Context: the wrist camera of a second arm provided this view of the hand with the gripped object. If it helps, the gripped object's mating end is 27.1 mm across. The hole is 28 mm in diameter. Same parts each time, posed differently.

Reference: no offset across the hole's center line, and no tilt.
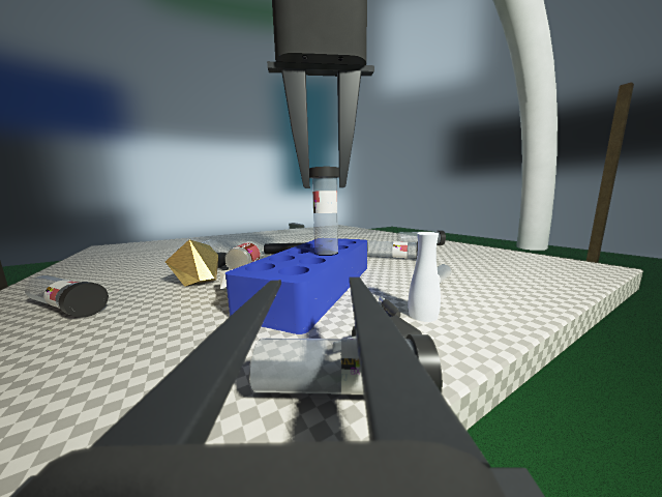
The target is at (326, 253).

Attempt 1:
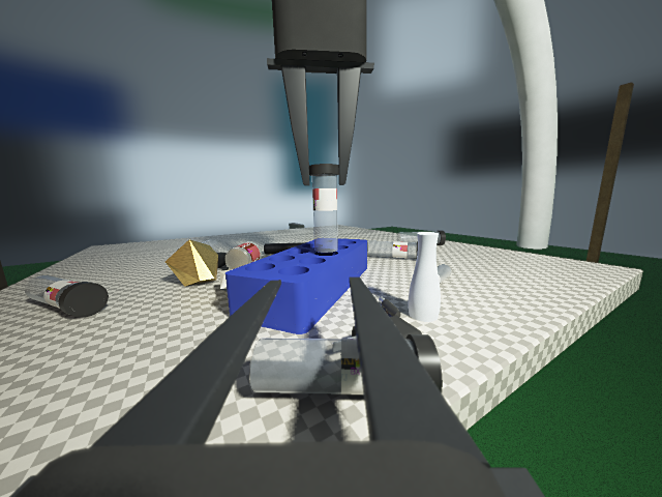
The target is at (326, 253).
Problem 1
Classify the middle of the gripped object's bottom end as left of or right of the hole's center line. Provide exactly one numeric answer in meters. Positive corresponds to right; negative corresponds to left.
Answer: -0.0001
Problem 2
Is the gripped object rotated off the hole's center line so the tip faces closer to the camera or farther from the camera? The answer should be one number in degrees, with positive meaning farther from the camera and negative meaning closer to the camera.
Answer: 0
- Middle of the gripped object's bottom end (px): (326, 250)
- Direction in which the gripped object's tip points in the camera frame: [0.02, 0.98, 0.20]

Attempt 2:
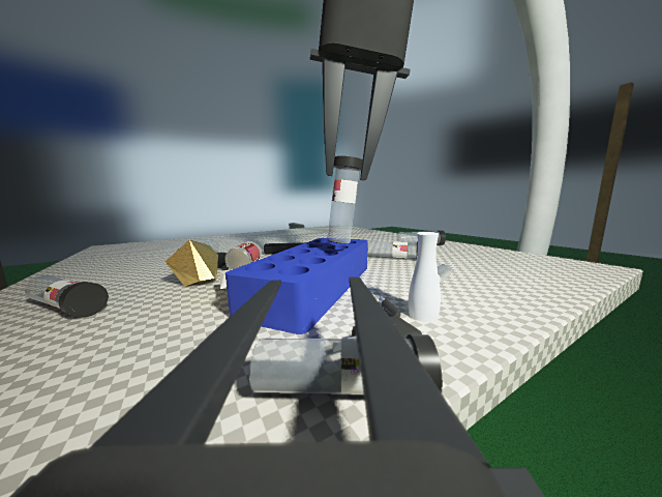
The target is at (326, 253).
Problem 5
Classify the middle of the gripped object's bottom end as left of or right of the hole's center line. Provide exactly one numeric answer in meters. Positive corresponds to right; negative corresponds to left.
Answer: 0.0143
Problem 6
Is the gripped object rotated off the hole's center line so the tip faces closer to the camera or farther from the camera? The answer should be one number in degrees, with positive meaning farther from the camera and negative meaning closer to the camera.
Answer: -1
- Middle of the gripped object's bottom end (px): (338, 241)
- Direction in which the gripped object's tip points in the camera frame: [-0.12, 0.98, 0.18]

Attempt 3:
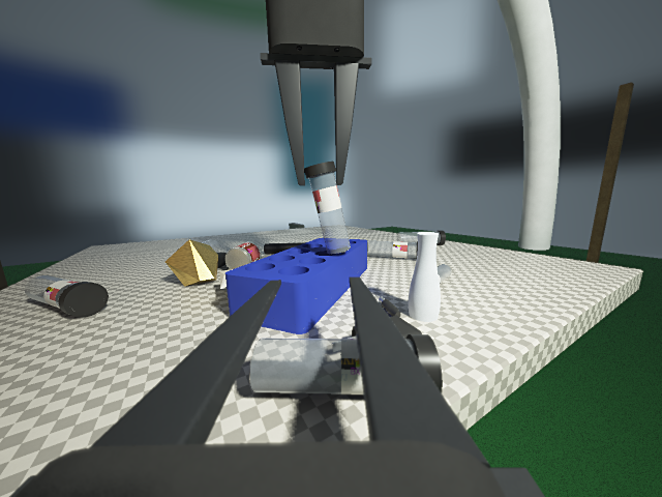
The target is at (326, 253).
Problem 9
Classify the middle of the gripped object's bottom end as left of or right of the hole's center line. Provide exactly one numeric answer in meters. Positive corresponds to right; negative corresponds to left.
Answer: 0.0146
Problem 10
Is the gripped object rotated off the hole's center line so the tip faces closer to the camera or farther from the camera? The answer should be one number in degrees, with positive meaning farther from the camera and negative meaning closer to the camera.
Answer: 2
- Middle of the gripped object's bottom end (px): (339, 250)
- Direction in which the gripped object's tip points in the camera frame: [0.23, 0.95, 0.22]

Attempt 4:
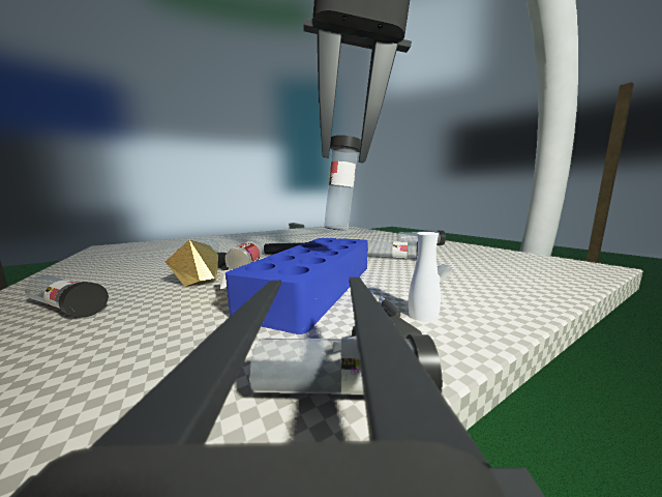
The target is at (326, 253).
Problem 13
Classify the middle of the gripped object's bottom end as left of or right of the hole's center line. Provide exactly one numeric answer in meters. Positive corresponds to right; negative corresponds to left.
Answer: 0.0114
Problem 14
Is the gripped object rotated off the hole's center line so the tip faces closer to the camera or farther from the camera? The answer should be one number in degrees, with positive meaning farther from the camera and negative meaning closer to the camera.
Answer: -1
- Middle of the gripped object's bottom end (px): (335, 228)
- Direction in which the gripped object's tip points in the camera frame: [-0.11, 0.98, 0.18]

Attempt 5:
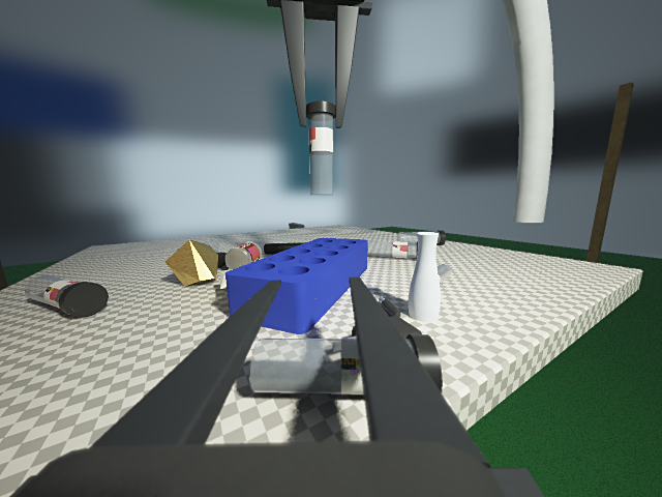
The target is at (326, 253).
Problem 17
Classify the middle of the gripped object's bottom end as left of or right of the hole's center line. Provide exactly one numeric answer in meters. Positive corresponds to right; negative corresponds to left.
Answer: -0.0038
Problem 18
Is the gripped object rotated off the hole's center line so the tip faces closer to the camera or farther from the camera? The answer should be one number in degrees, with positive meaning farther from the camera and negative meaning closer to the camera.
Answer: -1
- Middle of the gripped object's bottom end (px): (321, 195)
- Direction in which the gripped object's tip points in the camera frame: [0.00, 0.98, 0.19]

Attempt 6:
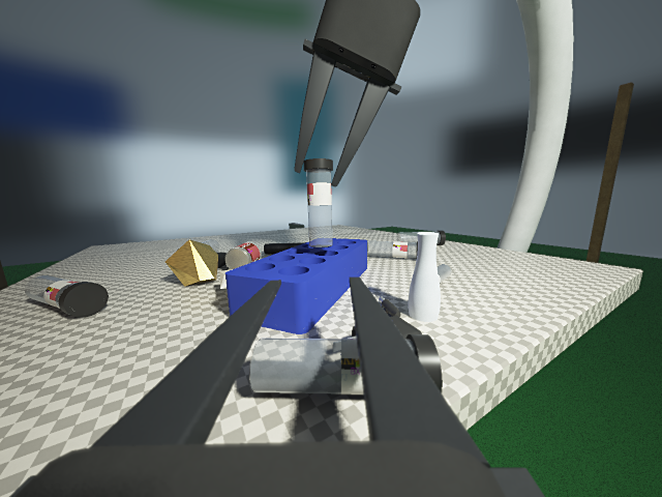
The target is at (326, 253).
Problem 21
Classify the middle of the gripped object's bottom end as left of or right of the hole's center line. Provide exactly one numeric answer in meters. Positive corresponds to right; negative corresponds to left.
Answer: -0.0060
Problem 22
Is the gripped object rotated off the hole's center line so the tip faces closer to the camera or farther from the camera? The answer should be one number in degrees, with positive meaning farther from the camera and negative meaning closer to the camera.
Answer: -2
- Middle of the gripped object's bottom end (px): (321, 246)
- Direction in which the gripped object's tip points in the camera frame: [0.03, 0.99, 0.16]

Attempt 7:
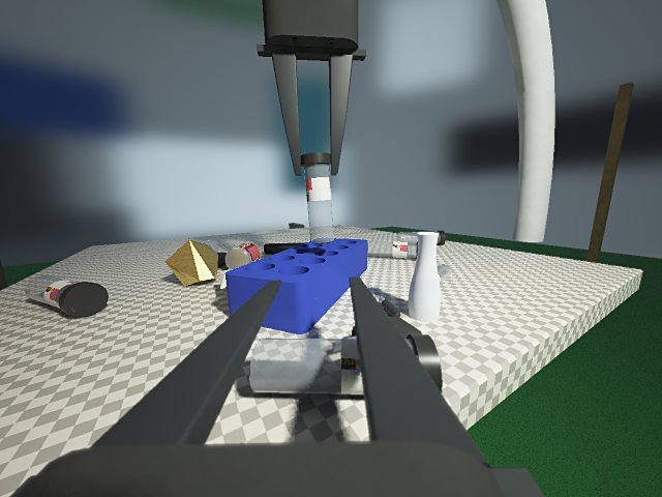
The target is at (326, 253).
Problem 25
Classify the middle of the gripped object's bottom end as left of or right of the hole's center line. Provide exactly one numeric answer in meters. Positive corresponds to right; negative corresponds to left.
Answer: -0.0042
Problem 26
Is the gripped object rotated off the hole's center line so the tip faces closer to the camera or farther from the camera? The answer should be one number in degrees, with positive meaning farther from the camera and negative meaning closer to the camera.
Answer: -1
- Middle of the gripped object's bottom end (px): (322, 241)
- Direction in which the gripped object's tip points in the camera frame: [0.07, 0.98, 0.19]
